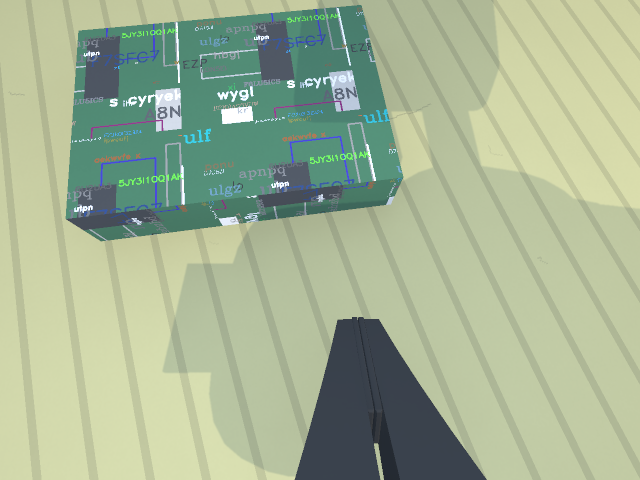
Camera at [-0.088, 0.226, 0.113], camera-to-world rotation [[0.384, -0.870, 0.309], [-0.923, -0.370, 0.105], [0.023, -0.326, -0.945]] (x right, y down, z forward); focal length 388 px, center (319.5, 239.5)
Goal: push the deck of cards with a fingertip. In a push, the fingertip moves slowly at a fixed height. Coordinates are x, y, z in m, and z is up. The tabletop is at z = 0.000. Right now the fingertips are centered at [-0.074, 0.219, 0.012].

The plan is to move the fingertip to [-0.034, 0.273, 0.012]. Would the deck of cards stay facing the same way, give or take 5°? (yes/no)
yes
